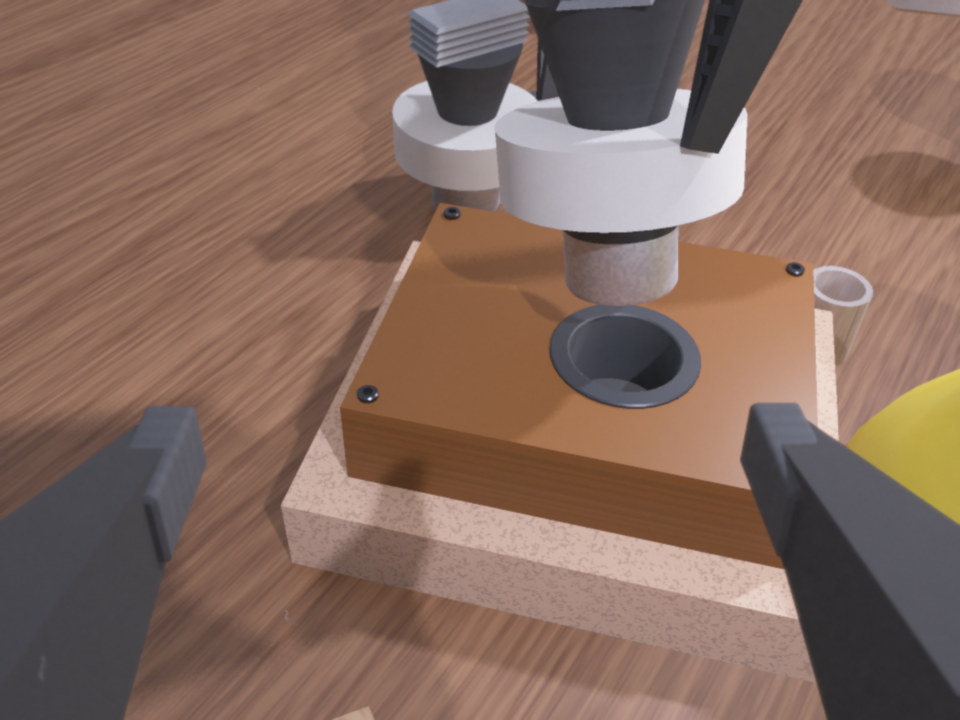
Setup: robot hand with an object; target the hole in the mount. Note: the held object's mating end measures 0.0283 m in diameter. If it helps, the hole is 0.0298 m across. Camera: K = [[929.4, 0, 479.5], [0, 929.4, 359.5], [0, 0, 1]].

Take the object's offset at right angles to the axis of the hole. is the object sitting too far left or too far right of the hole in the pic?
too far left
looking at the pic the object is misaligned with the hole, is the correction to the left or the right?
to the right
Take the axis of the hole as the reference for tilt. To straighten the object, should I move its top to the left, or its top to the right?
Top to the right
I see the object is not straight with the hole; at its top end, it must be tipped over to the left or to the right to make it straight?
It must be tipped to the right.
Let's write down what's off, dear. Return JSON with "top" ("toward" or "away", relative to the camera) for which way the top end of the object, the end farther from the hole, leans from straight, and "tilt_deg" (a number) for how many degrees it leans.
{"top": "away", "tilt_deg": 14}
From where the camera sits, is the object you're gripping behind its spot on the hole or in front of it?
Behind
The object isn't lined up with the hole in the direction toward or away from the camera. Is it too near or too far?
Too far
